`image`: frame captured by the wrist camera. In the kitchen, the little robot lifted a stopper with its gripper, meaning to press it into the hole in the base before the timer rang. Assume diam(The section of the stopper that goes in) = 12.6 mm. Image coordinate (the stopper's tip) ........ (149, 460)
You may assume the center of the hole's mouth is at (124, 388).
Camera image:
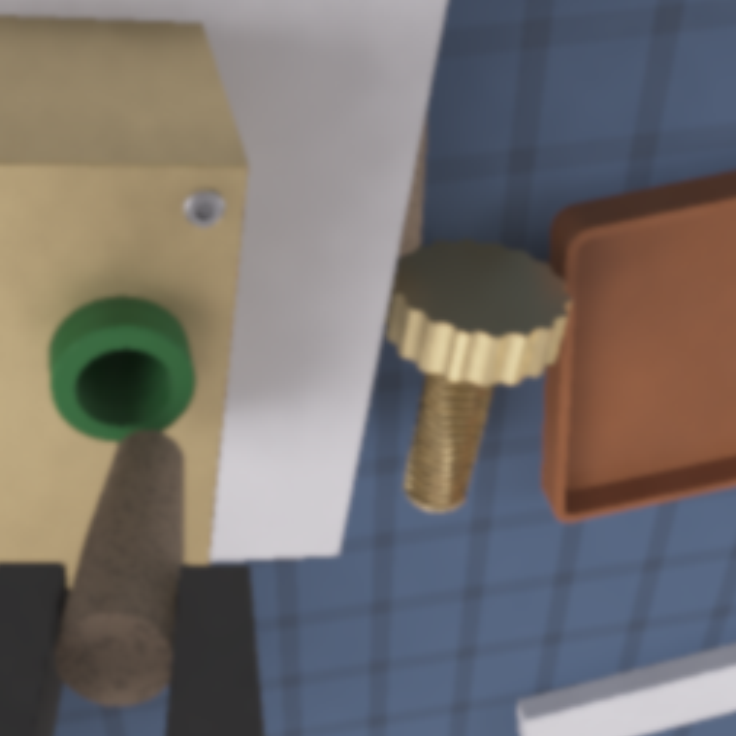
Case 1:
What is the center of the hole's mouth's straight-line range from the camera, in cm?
16.8 cm
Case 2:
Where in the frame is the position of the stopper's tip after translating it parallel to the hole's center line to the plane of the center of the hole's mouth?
(147, 447)
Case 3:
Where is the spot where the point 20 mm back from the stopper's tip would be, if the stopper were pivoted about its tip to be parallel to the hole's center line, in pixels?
(165, 562)
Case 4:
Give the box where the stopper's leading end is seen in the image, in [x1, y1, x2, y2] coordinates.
[114, 429, 184, 490]
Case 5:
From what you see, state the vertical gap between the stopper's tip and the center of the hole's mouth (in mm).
3
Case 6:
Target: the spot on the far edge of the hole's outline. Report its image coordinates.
(129, 426)
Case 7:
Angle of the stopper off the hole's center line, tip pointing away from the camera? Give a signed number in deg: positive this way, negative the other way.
11
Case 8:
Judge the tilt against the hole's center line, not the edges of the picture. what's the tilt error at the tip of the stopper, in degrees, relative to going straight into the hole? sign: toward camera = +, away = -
-11°
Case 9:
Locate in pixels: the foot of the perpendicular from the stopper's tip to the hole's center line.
(125, 401)
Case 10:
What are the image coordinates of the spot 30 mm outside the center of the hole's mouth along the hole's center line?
(145, 543)
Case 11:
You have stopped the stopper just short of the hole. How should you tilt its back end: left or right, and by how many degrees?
Right, 10°
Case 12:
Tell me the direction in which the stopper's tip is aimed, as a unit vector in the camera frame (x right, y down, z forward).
[0.01, -0.55, 0.83]
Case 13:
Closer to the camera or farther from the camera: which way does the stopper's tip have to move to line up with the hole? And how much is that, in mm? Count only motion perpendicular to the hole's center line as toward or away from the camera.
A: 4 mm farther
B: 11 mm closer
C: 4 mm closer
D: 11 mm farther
B
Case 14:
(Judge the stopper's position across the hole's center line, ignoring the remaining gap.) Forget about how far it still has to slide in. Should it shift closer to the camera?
Yes
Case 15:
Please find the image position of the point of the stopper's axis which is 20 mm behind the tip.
(135, 542)
